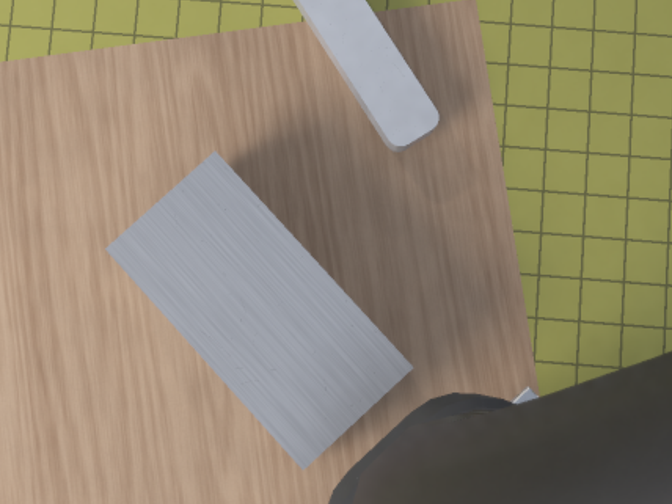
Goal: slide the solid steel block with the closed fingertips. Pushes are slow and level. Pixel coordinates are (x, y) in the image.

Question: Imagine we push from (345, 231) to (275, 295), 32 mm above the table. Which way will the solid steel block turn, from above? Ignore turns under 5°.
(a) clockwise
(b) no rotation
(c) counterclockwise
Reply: b
